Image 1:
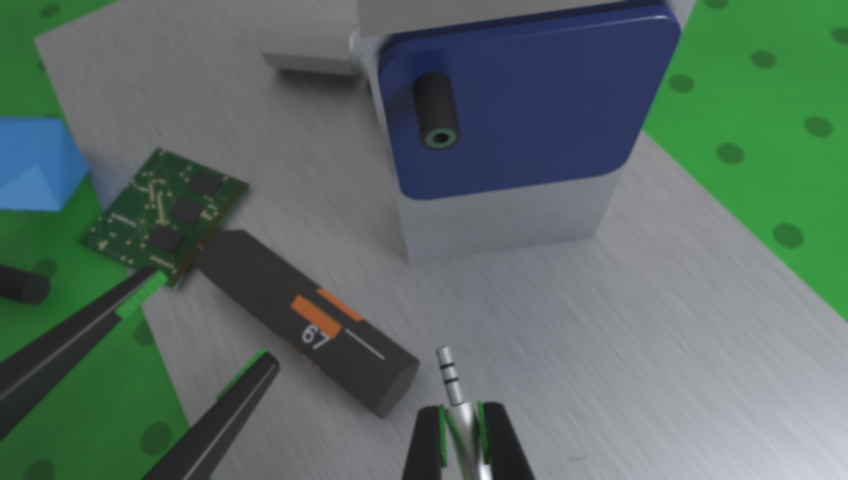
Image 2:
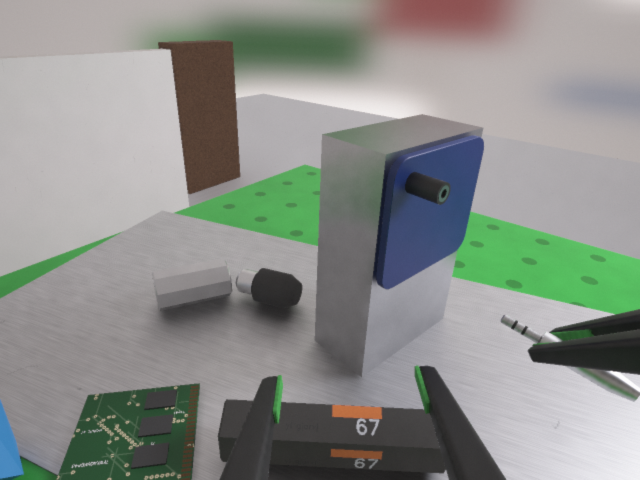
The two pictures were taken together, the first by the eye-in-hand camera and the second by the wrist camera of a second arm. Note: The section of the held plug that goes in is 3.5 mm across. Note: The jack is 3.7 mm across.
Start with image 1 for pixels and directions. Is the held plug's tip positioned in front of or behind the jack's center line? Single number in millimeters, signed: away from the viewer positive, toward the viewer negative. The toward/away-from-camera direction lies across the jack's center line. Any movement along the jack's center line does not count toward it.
35
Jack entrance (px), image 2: (443, 193)
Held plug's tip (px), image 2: (502, 317)
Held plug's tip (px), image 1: (441, 347)
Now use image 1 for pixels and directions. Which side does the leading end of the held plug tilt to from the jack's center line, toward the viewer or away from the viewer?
Toward
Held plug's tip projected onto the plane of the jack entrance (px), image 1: (424, 220)
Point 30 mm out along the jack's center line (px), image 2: (520, 220)
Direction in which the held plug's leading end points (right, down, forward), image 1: [-0.26, -0.91, 0.32]
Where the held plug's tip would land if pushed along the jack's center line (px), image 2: (421, 276)
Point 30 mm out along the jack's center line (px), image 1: (461, 263)
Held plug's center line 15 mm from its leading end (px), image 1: (459, 410)
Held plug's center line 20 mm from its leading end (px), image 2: (558, 350)
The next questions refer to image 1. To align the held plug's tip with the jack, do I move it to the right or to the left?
Right
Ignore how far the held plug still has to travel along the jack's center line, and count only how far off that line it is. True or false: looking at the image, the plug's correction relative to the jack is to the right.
True
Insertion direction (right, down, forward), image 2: [-0.67, -0.37, 0.64]
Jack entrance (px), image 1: (440, 138)
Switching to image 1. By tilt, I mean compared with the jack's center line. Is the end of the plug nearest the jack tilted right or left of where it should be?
left
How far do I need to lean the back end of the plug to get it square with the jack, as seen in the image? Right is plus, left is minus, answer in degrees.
-7°
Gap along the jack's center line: 35 mm
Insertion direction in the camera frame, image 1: [-0.12, -0.87, 0.47]
